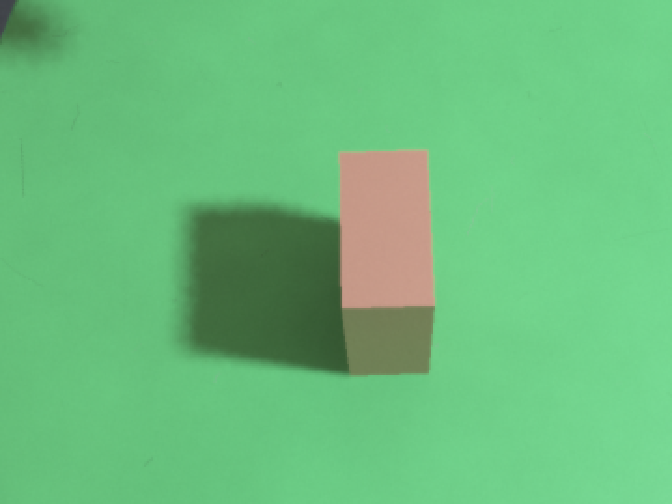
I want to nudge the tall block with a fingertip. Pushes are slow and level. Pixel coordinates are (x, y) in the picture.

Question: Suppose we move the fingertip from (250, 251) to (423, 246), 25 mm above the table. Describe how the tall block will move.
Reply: It slides, and turns clockwise by about 60° (seen from above).
